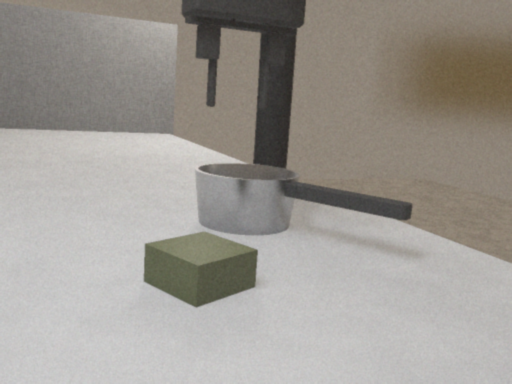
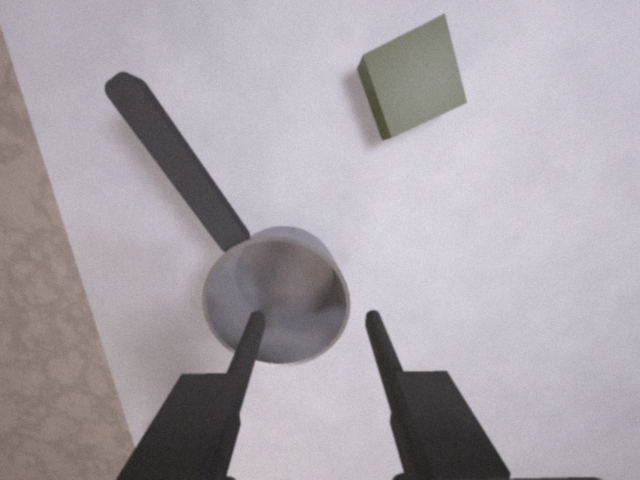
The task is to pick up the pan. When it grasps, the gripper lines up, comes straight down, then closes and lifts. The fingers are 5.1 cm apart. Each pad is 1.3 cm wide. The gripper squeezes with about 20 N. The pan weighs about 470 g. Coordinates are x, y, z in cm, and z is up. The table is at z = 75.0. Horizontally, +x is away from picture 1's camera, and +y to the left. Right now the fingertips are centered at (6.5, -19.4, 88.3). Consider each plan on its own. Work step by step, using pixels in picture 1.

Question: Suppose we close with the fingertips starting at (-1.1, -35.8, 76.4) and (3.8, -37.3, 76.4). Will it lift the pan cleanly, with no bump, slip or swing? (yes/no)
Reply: Open fingertips: (401, 252) and (402, 238)
Their height above the table: 1.4 cm
Way in: clear.
The fingers overlap it by 4.4 cm from their tips.
Width at the pads: 2.3 cm
Once gripped, the pads press on it about 10° from head-on.
Weight: about 470 g
Center of mass: (252, 203), 17.9 cm horizontally from the middle of where it's gripped
That's more twist than the pads can resist.
Answer: no

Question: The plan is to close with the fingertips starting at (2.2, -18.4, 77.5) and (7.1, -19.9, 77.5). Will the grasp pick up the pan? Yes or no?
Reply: Open fingertips: (219, 218) and (236, 208)
Their height above the table: 2.5 cm
Way in: clear.
The fingers overlap it by 3.6 cm from their tips.
Width at the pads: 0.7 cm
Once gripped, the pads press on it about 5° from head-on.
Weight: about 470 g
Center of mass: (252, 203), 5.3 cm horizontally from the middle of where it's gripped
The pads can hold that.
Answer: Yes

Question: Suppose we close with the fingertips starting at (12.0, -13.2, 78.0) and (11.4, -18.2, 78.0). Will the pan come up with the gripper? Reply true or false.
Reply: Open fingertips: (180, 191) and (223, 195)
Their height above the table: 3.0 cm
Way in: clear.
The fingers overlap it by 3.1 cm from their tips.
Width at the pads: 0.7 cm
Once gripped, the pads press on it head-on.
Weight: about 470 g
Center of mass: (252, 203), 6.5 cm horizontally from the middle of where it's gripped
The pads can hold that.
Answer: true

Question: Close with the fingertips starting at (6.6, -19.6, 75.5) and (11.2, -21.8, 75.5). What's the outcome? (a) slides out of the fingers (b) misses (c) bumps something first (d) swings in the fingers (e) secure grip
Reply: Open fingertips: (232, 227) and (252, 218)
Their height above the table: 0.5 cm
Way in: a finger hits the pan at (233, 188).
Answer: c

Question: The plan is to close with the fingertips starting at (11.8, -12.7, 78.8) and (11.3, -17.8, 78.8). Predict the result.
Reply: Open fingertips: (177, 185) and (220, 188)
Their height above the table: 3.8 cm
Way in: clear.
The fingers overlap it by 2.4 cm from their tips.
Width at the pads: 0.5 cm
Once gripped, the pads press on it head-on.
Weight: about 470 g
Center of mass: (252, 203), 6.6 cm horizontally from the middle of where it's gripped
The pads can hold that.
Answer: It's held firmly, and lifts cleanly.

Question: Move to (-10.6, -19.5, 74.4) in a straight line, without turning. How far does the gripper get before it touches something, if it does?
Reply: Path of the gripper's tip: (237, 108) to (219, 301)
Height above the table: 13.3 cm to -0.6 cm
After 16.2 cm, a finger hits the plastic block at (190, 237).
Answer: About 16.2 cm
